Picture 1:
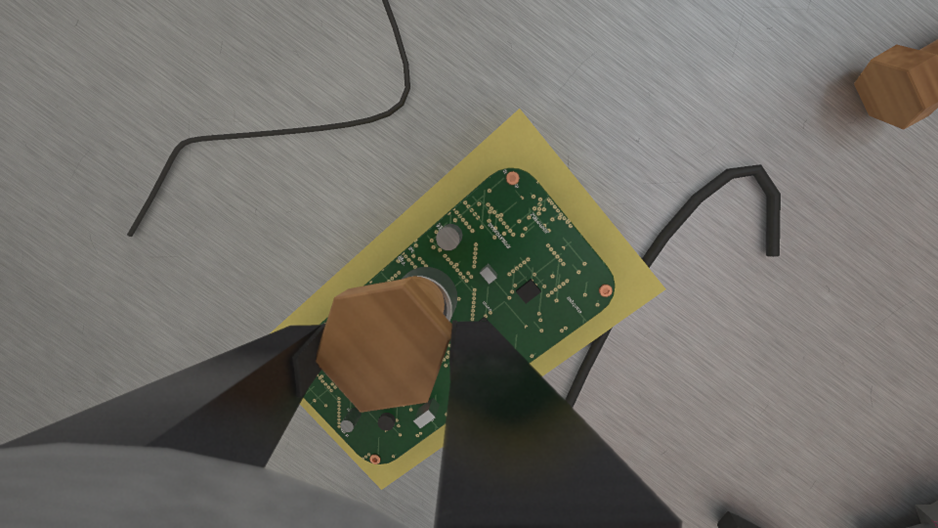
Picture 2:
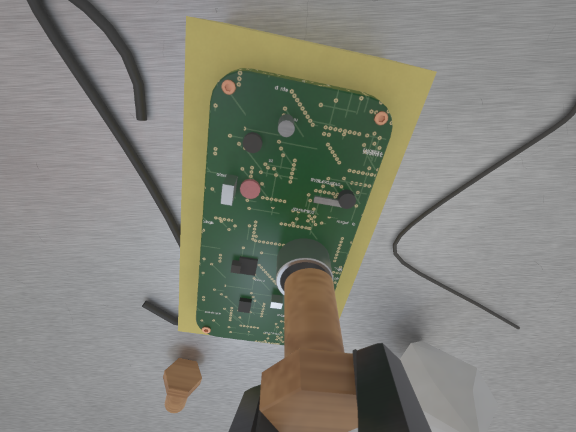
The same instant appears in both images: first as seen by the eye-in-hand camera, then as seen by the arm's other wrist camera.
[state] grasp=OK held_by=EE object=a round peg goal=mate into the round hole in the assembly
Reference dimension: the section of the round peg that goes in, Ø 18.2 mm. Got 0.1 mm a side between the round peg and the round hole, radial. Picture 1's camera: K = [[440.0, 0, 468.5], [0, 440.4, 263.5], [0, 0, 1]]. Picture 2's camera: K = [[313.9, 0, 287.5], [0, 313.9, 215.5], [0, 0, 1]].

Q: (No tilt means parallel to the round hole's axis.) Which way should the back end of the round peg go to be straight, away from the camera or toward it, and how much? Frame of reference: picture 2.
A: Toward the camera, 6.0 degrees.

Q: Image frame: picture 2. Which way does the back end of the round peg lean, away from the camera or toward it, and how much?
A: Away from the camera, 6.0 degrees.

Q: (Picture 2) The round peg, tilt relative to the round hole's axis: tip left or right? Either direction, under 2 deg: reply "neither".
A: neither

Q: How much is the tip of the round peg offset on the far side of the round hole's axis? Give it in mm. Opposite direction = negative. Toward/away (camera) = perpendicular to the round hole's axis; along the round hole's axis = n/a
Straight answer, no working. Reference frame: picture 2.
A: +1.1

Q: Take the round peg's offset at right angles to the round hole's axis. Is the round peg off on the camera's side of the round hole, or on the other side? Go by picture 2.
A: the other side

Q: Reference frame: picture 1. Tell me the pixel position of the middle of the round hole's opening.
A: (419, 308)

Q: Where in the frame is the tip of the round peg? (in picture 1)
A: (416, 304)

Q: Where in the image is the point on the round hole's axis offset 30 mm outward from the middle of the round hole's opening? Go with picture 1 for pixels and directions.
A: (392, 346)

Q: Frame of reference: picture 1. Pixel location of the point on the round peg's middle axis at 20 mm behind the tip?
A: (403, 321)

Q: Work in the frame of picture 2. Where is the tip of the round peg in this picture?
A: (308, 285)

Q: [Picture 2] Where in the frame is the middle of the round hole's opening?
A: (304, 281)

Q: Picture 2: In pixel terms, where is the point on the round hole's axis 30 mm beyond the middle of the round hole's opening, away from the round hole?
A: (309, 351)

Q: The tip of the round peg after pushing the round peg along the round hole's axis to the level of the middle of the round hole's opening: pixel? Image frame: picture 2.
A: (308, 283)

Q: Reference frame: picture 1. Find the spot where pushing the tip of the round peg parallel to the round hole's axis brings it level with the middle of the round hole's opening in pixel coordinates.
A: (416, 303)
